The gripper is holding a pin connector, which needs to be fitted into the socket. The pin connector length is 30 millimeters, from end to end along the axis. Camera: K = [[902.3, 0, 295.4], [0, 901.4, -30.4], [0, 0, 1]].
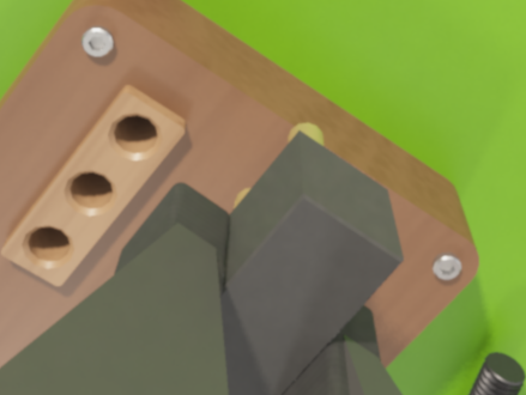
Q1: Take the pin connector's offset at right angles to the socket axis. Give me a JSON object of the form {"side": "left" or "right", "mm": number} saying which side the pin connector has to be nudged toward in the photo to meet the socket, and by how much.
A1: {"side": "left", "mm": 22.9}
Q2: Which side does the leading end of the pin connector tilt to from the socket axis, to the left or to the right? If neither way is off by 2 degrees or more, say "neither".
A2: neither
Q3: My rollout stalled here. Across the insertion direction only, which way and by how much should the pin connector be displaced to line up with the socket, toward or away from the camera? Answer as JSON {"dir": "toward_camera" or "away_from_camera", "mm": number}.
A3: {"dir": "away_from_camera", "mm": 11.1}
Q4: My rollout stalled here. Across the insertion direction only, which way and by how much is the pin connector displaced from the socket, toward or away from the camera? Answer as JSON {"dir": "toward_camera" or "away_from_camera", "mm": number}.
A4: {"dir": "toward_camera", "mm": 11.1}
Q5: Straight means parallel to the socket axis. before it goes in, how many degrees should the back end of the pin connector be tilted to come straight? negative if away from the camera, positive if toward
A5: -3°
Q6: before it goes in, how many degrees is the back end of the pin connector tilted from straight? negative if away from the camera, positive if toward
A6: +3°
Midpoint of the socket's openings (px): [90, 193]
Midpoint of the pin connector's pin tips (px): [252, 203]
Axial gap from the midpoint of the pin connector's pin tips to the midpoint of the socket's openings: 12.0 mm
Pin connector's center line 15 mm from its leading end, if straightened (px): [249, 275]
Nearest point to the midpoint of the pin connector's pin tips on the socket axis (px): [74, 243]
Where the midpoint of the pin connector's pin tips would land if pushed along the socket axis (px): [254, 156]
